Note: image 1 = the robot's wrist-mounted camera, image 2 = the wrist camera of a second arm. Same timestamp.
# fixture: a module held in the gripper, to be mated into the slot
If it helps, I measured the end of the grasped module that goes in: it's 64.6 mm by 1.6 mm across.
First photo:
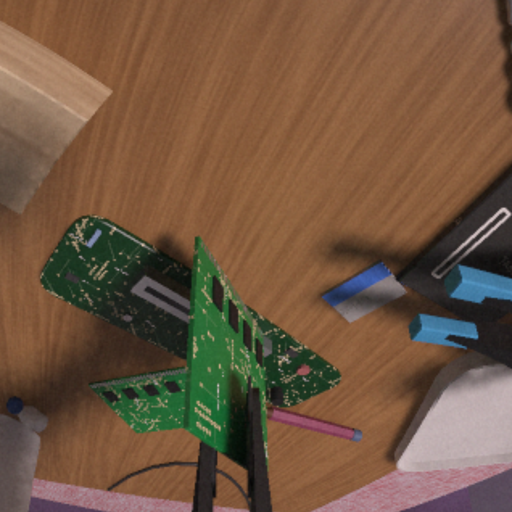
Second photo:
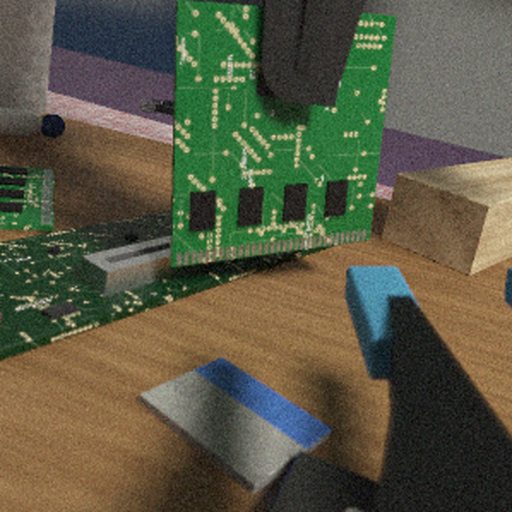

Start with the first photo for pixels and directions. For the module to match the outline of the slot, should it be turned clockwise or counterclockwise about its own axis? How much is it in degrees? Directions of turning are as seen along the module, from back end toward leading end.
24.3 deg counterclockwise
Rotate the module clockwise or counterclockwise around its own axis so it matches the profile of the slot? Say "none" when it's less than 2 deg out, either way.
Counterclockwise
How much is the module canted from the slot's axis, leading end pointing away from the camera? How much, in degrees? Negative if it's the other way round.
-6.1
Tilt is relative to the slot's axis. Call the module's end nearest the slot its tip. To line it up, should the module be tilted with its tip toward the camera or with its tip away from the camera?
Tilt it 6.1° with its tip away from the camera.
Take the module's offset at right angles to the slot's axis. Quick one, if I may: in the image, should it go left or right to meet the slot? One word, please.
left
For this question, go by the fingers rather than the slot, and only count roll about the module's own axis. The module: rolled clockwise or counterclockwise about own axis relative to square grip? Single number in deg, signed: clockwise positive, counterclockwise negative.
-23.0
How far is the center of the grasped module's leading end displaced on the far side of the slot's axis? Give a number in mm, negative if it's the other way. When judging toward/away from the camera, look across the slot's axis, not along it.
-24.2
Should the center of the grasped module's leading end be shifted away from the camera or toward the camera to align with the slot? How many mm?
24.2 mm away
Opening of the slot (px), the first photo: x=207, y=323
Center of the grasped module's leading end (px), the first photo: x=234, y=290
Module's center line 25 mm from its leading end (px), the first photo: x=234, y=343
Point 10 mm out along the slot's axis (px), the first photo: x=206, y=340
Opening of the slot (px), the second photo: x=196, y=238
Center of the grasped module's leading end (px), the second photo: x=277, y=252
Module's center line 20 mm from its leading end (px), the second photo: x=282, y=186
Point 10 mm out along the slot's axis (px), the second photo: x=201, y=208
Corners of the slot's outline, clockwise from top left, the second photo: x=103, y=258, x=260, y=220, x=268, y=223, x=111, y=263
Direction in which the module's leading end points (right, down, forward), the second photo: [-0.07, 0.96, 0.28]
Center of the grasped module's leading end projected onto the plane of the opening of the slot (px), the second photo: x=275, y=264
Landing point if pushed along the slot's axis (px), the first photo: x=234, y=284
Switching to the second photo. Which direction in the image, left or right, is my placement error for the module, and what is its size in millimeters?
Right, 24.6 mm
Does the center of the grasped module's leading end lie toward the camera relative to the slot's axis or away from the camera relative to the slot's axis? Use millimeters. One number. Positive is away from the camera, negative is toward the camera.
-9.9
